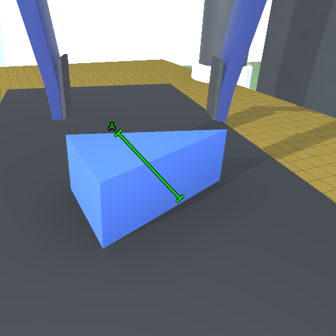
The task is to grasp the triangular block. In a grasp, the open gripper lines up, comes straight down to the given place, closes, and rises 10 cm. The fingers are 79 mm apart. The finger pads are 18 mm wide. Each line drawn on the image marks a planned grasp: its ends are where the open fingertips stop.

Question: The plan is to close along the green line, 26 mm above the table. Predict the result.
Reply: It's held firmly, and lifts cleanly.
